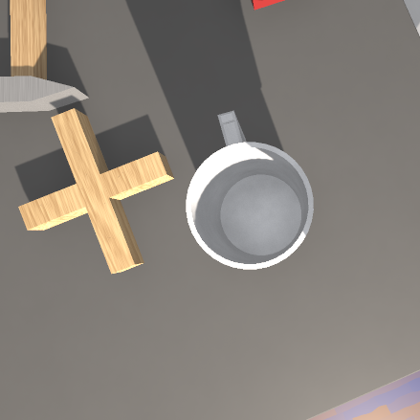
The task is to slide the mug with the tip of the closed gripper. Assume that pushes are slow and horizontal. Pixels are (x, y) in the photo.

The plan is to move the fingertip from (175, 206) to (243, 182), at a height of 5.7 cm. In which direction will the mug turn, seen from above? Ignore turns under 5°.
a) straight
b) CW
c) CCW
b
